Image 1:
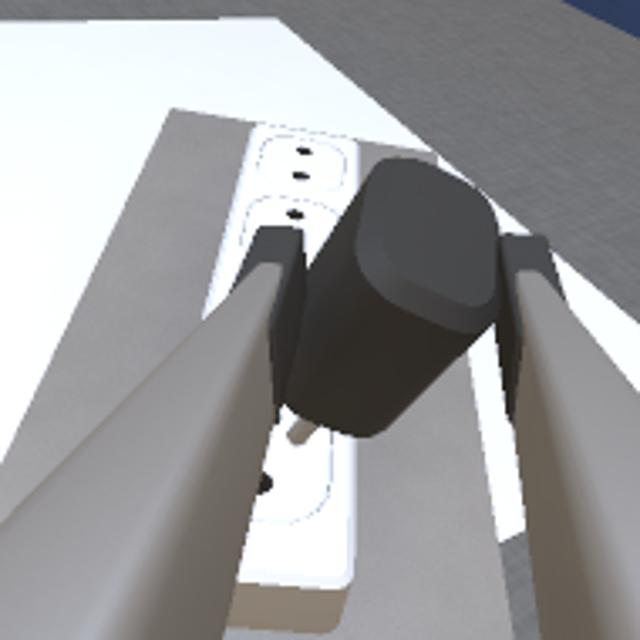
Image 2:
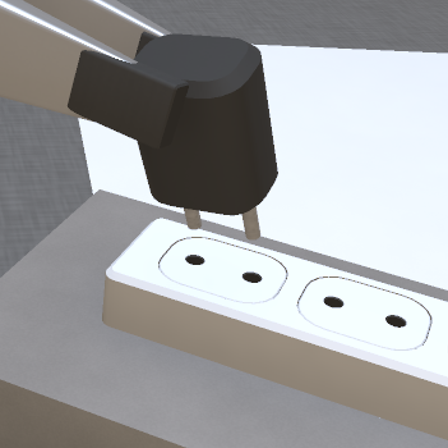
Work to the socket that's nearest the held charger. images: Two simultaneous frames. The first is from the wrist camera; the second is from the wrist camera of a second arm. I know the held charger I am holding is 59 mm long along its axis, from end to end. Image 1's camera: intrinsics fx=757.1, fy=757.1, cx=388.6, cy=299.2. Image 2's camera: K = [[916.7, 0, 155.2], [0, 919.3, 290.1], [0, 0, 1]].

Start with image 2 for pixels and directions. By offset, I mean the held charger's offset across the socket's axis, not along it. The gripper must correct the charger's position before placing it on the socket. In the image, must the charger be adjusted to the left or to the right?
To the right

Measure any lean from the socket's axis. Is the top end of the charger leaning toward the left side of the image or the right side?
Left side

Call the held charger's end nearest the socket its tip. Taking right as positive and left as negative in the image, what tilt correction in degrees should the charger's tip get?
-15°

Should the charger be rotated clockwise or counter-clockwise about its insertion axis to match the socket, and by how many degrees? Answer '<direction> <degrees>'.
counter-clockwise 4

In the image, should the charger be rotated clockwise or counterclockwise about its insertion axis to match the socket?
counterclockwise

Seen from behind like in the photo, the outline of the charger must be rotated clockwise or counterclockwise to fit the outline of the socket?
counterclockwise

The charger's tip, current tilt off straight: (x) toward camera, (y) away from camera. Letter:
y

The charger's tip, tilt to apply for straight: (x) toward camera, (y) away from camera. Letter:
x

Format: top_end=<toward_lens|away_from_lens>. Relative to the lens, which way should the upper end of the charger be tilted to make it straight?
top_end=away_from_lens

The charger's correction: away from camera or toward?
Away from the camera.

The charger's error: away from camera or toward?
Toward the camera.

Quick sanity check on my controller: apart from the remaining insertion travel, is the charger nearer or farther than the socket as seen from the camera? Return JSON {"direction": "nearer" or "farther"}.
{"direction": "nearer"}
